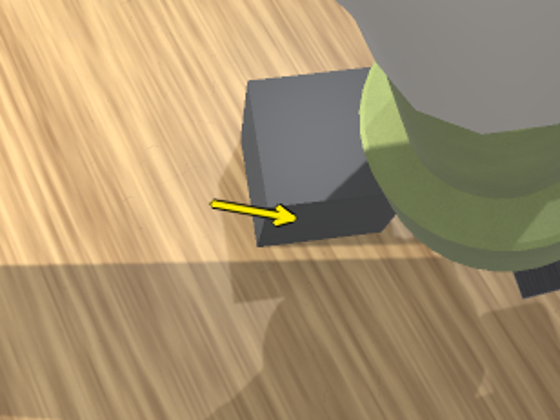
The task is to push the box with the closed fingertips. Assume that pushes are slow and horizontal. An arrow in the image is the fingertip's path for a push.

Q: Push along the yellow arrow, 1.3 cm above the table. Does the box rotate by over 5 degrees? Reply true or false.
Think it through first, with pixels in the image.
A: The push goes from [213, 203] to [291, 217].
In the image, it goes mostly right.
The center of mass is at [318, 161]. Projected to the push's height, it's at [312, 176].
The push's line passes below the center of mass.
Pushing right, below the center of mass, turns it counterclockwise.
Answer: true
